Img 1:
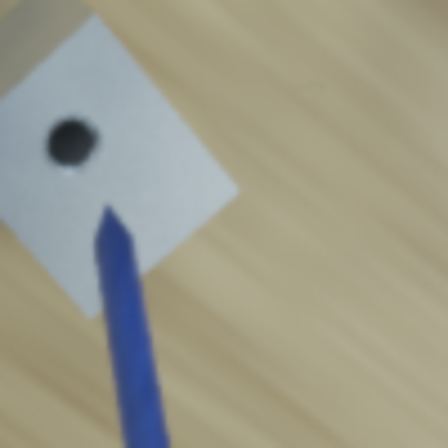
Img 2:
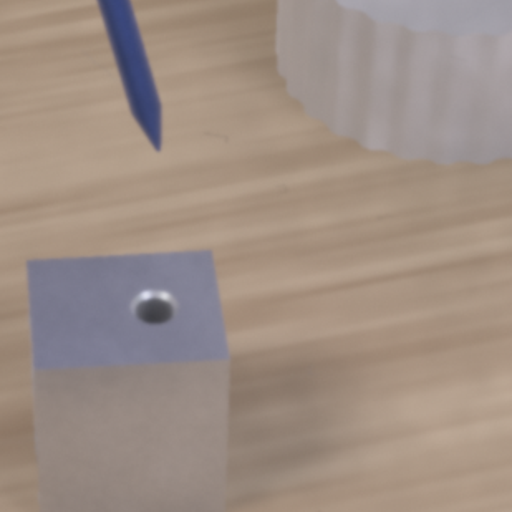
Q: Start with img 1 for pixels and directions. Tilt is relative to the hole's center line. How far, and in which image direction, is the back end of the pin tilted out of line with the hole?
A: 2.6° to the left

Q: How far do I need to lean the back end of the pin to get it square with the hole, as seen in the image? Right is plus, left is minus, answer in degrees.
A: 2.6°

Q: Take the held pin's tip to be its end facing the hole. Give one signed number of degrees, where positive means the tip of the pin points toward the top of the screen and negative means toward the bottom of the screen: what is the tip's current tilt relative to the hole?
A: 21.7

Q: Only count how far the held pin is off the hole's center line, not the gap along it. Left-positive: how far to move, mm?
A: -0.9 mm

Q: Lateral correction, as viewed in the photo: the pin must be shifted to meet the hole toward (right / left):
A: Right

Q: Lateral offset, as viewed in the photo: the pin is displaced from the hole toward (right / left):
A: Left
